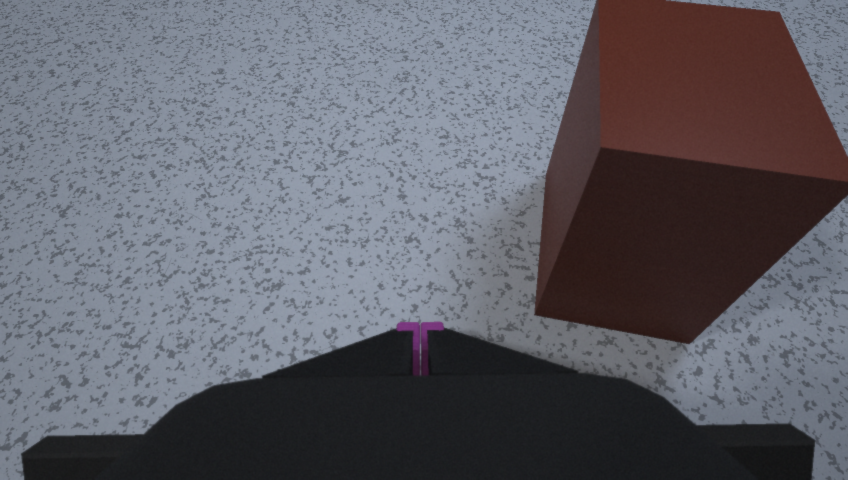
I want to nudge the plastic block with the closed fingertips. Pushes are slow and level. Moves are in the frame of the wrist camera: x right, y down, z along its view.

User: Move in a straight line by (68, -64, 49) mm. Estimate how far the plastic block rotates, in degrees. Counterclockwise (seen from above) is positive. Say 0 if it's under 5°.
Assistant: -17
